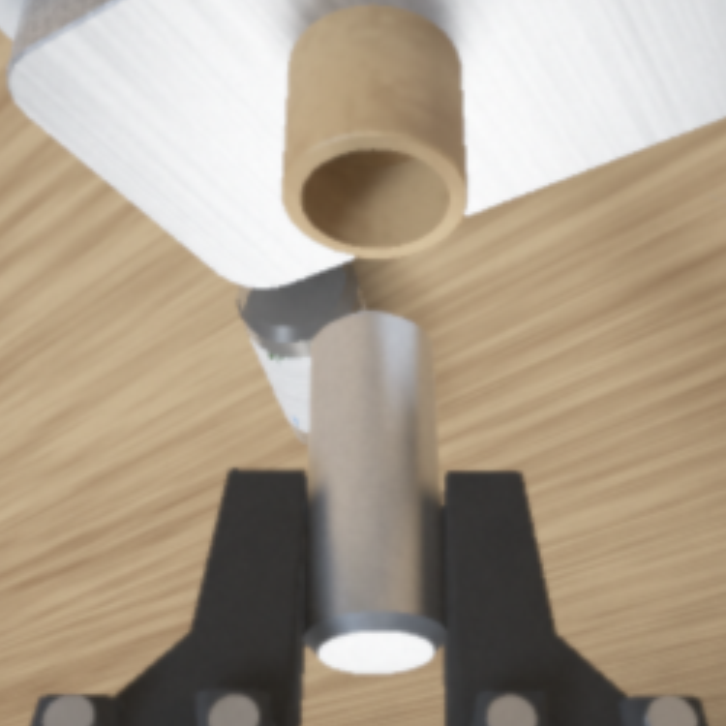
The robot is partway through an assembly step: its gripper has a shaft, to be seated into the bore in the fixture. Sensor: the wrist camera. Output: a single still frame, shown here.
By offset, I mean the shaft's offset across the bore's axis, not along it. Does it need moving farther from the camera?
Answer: No.
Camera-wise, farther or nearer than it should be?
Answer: Farther
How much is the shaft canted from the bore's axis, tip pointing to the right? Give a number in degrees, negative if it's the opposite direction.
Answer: -1
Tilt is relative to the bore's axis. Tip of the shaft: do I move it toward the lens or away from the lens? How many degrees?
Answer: Toward the lens, 3°
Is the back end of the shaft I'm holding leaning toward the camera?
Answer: Yes.
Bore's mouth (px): (375,201)
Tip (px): (371,341)
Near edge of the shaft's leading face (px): (371,311)
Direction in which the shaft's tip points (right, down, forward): [-0.03, -0.85, 0.52]
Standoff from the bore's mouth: 13.4 mm
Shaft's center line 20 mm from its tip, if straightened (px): (371,481)
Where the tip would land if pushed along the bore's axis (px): (372,257)
